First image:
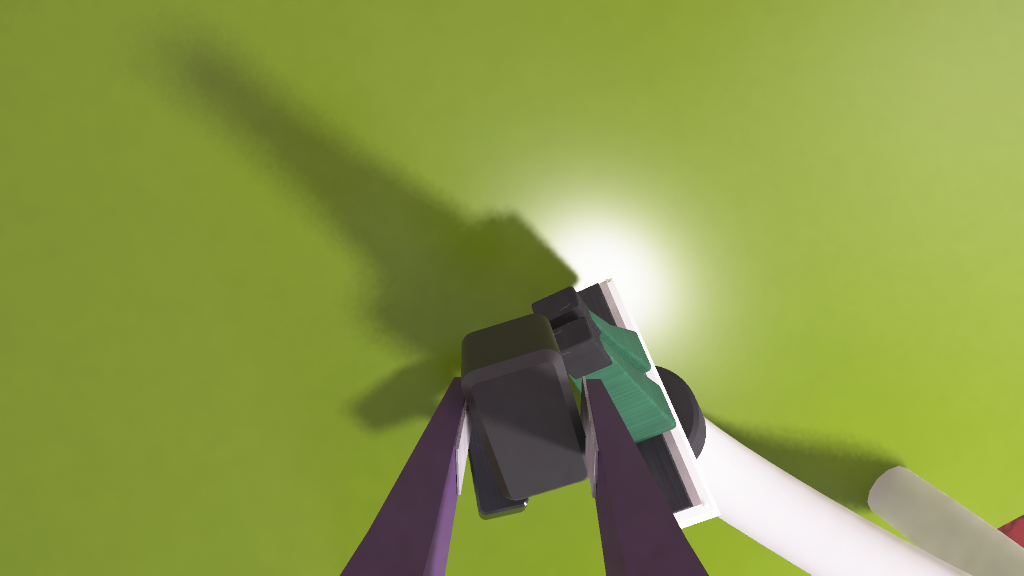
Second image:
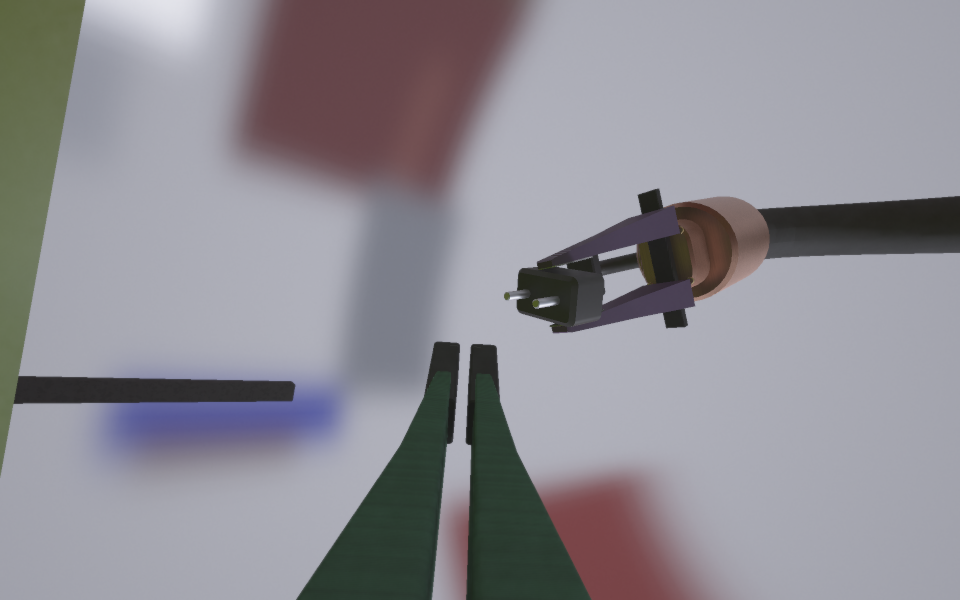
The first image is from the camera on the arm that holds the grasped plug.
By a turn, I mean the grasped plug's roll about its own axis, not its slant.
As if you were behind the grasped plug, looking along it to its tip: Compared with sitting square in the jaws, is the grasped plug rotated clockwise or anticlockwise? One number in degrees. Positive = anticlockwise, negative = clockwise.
16.6
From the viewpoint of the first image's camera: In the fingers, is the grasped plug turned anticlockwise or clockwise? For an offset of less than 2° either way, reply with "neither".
anticlockwise
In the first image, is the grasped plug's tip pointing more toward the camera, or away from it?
away
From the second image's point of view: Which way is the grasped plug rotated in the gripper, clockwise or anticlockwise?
clockwise
